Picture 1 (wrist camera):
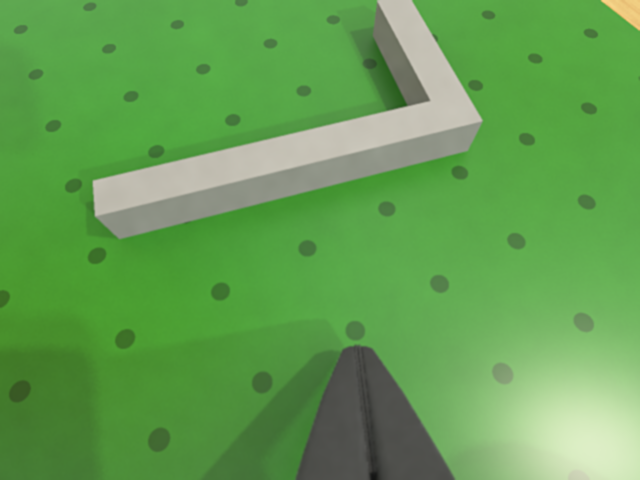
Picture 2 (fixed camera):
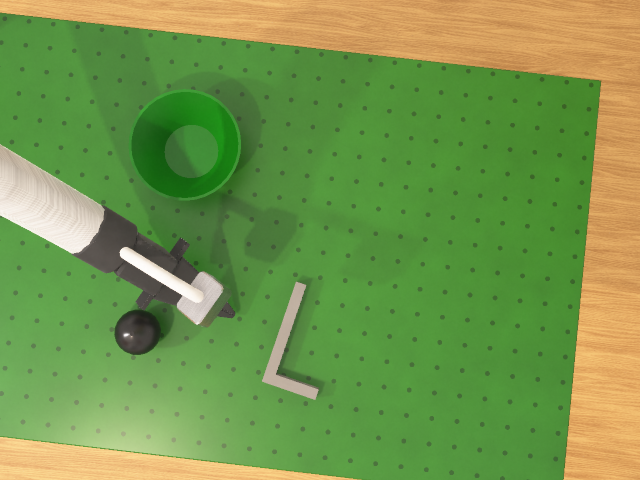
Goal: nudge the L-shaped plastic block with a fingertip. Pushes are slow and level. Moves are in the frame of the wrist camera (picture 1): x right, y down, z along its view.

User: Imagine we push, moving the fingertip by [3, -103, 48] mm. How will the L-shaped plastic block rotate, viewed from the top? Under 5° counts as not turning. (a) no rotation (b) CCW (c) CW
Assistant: b

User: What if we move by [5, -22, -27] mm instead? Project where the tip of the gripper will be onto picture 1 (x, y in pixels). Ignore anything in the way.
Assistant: [390, 287]
